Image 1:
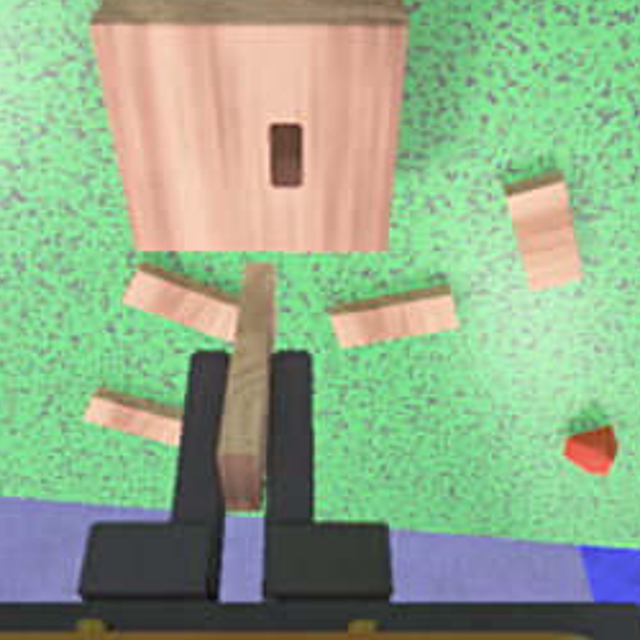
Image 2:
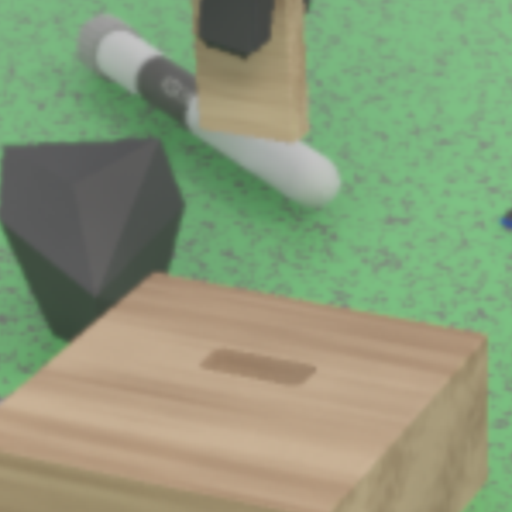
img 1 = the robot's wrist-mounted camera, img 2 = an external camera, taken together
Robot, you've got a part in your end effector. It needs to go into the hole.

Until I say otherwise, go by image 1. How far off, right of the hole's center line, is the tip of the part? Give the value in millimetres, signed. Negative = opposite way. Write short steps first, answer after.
Tip at [261, 293], hole at [286, 156]
Gap along the axis ≈ 44.7 mm
Pushed straight in, it lands at [272, 167]
Its miss has a component of 12.6 px left
Scale that way ≈ 4.02 px/mm
Offset = 12.6 / 4.02 = 3.1 mm
Final answer: -3.1
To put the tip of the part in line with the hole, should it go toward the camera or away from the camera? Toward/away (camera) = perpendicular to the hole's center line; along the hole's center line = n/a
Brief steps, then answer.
Image 1: tip at [261, 293], hole at [286, 156]
Image 2: tip at [254, 129], hole at [257, 366]
Let g be the gap along the axis, d the offset away from image 1's camera, and s the offset to the right in image 1
s ≈ -3.1 mm
In image 1 it looks 28.0 mm out along the axis: 0.56 g + 0.83 d + 0.01 s = 28.0
In image 2 it looks 37.9 mm out along the axis: 0.89 g - 0.24 d + 0.38 s = 37.9
Solving: g = 44.9 mm, d = 3.5 mm
Final answer: Toward
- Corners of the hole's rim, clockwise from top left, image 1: [267, 122], [303, 122], [303, 188], [270, 188]
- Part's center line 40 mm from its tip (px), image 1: [242, 471]
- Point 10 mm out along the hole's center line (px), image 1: [284, 180]
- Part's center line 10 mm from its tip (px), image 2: [250, 69]
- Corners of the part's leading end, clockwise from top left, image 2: [197, 128], [214, 114], [310, 129], [294, 144]
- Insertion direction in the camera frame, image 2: [-0.01, 0.82, 0.57]
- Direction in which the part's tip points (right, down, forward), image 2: [-0.01, 0.82, 0.58]
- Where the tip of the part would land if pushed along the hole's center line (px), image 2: [265, 378]
